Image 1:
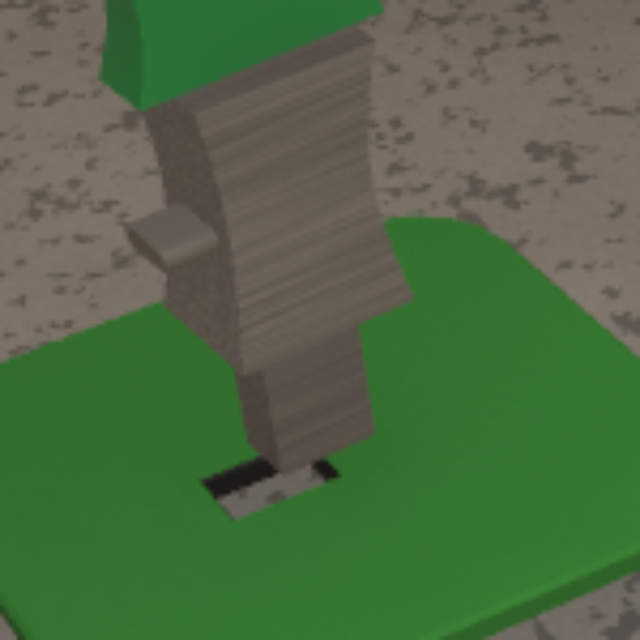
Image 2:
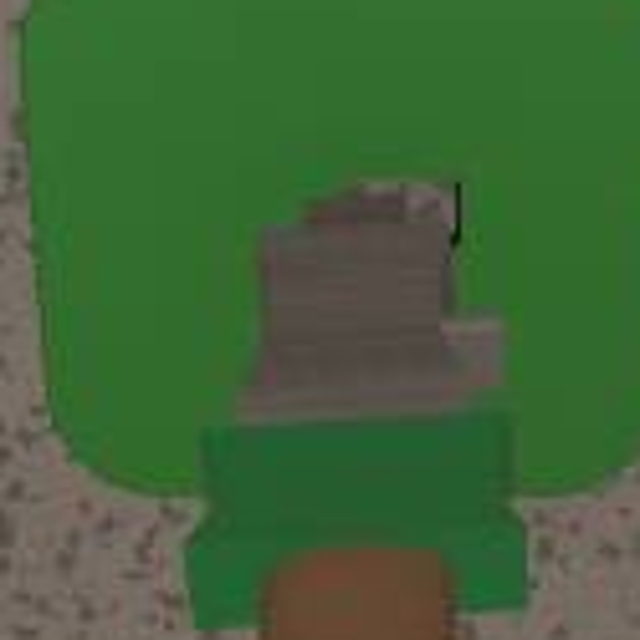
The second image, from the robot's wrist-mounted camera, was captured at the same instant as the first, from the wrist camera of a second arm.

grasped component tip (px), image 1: (311, 441)
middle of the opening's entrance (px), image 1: (270, 478)
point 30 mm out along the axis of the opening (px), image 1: (197, 82)
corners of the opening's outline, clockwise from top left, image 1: (203, 481), (304, 439), (337, 475), (235, 517)
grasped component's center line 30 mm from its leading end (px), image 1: (242, 42)
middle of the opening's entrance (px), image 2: (404, 213)
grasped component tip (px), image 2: (357, 223)
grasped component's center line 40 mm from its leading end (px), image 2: (357, 572)
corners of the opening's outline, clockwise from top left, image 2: (351, 182), (458, 182), (456, 244), (351, 244)
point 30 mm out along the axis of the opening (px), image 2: (416, 446)
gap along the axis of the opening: 1.5 mm
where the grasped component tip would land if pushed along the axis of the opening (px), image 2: (357, 214)
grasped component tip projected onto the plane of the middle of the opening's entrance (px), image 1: (315, 459)
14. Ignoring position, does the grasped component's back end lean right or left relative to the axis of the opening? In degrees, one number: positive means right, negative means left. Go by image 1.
0.0
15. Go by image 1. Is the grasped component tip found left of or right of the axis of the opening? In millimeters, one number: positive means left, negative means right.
-3.1
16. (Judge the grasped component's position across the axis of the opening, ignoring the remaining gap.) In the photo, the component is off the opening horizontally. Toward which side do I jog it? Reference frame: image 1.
The left side
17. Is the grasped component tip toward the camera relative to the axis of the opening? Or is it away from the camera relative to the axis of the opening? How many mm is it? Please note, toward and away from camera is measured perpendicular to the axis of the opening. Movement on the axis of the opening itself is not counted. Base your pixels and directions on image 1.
away, 1.2 mm
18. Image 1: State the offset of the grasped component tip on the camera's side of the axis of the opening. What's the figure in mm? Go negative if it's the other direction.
-1.2
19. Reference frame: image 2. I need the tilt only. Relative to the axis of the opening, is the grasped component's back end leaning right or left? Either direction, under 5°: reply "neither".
neither
